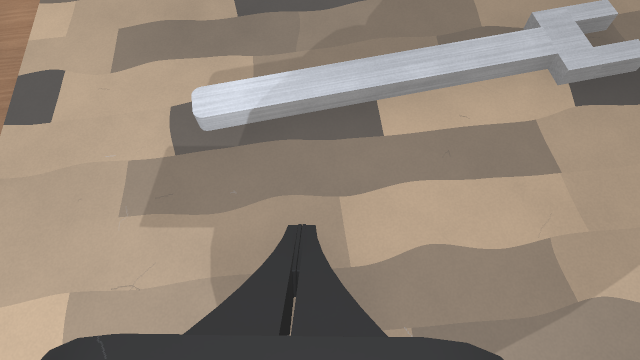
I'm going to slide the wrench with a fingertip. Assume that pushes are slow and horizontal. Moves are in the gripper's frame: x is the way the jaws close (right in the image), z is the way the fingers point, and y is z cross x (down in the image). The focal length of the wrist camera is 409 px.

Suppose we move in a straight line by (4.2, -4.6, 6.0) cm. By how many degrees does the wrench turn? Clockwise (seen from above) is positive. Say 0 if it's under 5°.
10

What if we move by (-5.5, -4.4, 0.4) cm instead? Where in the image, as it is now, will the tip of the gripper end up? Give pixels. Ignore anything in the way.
(115, 101)

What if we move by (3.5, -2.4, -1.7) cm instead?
(429, 197)
